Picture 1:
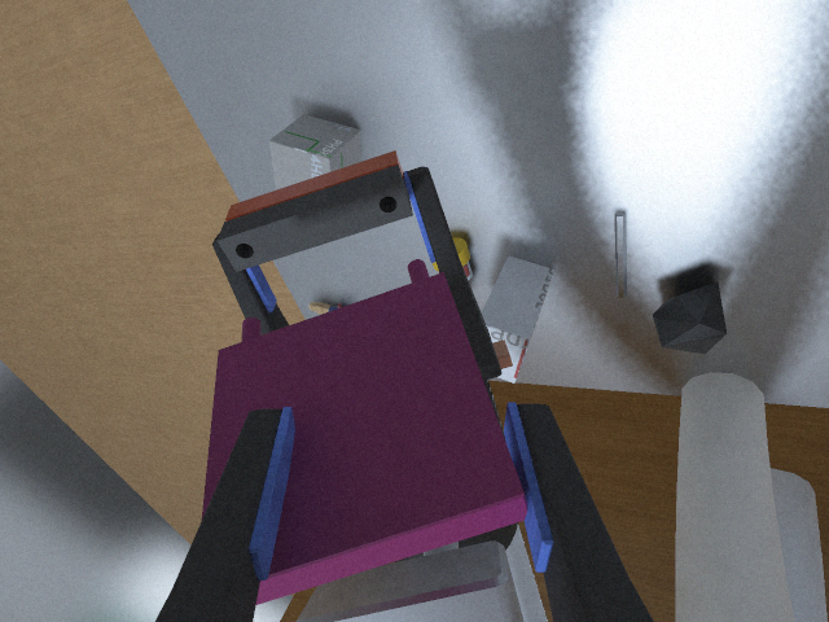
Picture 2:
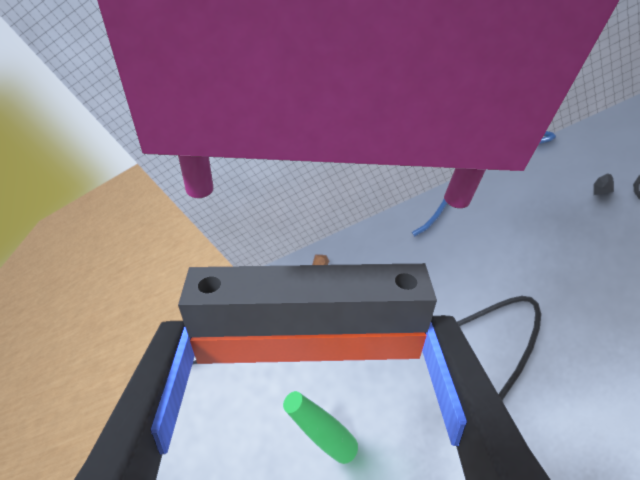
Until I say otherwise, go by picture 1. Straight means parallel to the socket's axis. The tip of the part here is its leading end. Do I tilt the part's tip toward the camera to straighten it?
No.
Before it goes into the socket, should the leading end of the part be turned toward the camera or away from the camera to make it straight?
away
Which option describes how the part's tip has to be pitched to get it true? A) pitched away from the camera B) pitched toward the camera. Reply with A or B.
A
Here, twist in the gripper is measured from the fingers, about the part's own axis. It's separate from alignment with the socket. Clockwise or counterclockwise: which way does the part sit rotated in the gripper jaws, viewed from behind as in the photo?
Counterclockwise
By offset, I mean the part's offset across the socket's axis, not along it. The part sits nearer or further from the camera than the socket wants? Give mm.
Further, 3 mm.
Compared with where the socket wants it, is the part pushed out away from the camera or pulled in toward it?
Pushed out
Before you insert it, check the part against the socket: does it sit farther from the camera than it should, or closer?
Farther
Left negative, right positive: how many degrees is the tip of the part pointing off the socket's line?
-6°
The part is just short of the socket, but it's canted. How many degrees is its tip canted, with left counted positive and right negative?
+6°
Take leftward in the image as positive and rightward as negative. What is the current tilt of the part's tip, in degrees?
6°
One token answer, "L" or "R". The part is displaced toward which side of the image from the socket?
R
